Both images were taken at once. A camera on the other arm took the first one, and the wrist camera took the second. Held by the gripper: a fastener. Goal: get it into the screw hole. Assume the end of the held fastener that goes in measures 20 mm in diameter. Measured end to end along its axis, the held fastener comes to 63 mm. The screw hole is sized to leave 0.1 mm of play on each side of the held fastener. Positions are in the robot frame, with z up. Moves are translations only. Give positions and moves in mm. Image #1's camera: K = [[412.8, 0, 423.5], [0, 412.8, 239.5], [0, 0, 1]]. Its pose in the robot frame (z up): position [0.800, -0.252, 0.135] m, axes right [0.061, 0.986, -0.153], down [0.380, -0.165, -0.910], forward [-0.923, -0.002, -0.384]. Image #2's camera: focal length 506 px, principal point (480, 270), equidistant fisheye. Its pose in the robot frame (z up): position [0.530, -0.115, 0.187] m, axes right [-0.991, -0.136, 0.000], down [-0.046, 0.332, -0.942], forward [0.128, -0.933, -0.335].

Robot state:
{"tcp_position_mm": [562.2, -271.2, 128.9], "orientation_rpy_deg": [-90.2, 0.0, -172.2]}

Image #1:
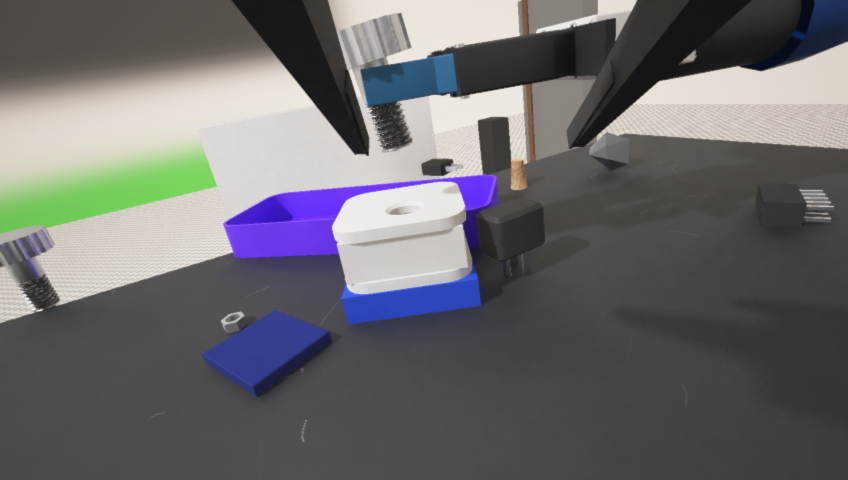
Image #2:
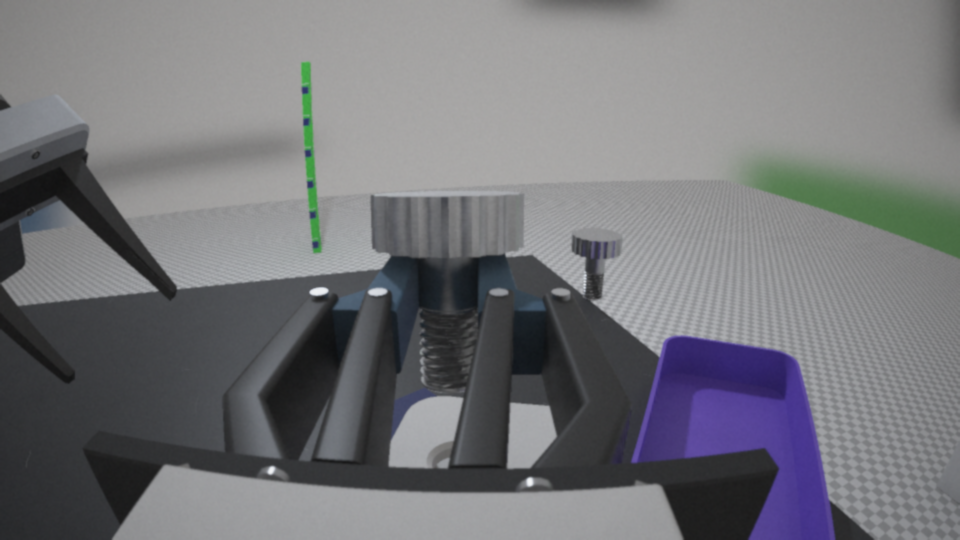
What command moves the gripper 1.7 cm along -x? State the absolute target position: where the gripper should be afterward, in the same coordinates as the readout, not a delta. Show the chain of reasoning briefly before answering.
Now at [562.2, -271.2, 128.9]
Move by [-17.0, 0.0, 0.0]
x: 562.2 - 17.0 = 545.2
y: -271.2 + 0.0 = -271.2
z: 128.9 + 0.0 = 128.9
Answer: [545.2, -271.2, 128.9]
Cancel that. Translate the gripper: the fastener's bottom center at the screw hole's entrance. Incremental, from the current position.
[-1.5, -2.5, -37.1]
